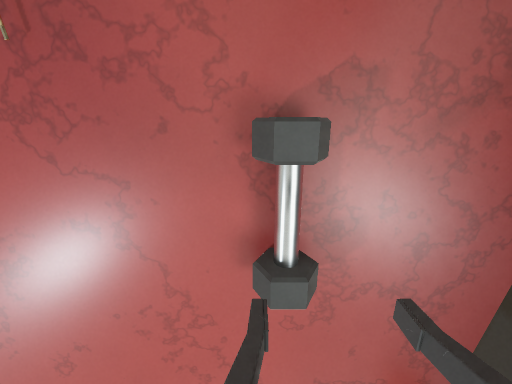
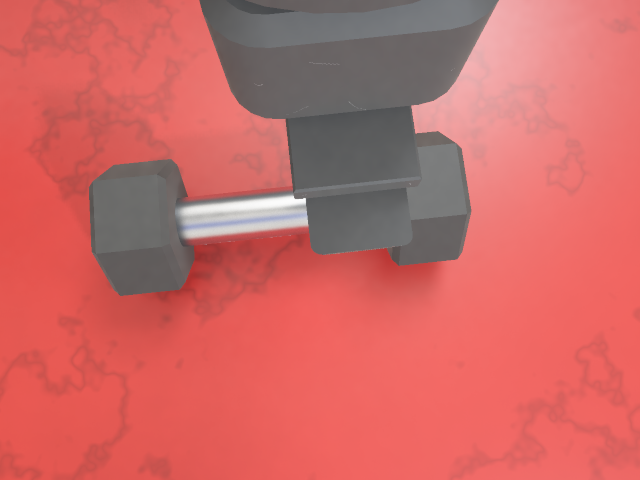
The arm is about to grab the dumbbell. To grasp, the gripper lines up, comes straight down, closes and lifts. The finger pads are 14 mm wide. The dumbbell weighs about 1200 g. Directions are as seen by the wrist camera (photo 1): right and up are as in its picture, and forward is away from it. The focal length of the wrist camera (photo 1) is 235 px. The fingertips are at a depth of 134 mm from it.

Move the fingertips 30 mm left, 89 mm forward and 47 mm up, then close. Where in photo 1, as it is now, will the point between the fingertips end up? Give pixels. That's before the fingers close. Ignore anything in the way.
(268, 212)

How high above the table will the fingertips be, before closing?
22 mm

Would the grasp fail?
No.
